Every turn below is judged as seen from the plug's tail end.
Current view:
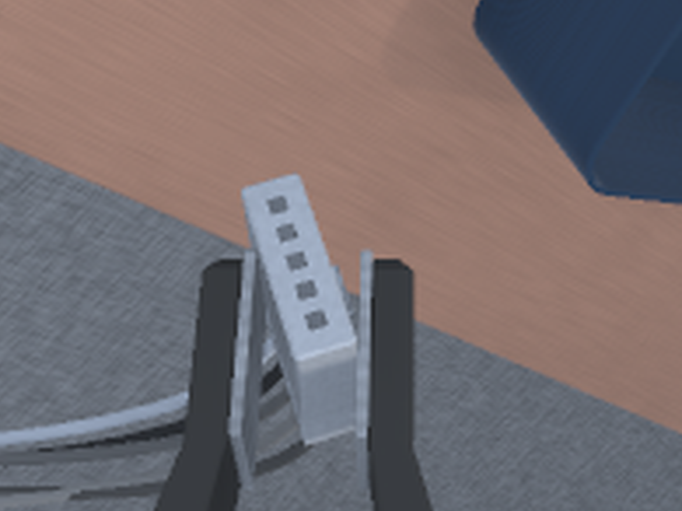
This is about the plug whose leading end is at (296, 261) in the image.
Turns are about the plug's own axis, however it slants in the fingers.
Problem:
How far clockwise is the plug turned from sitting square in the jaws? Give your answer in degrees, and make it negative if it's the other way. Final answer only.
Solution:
+19
